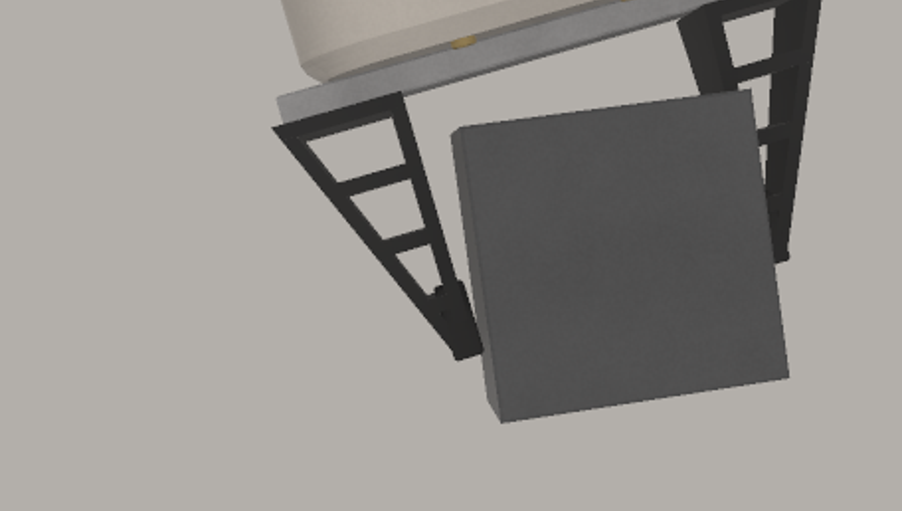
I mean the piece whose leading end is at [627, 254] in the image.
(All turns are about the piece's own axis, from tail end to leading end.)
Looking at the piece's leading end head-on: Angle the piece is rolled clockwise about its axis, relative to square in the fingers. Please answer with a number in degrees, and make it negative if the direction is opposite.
9
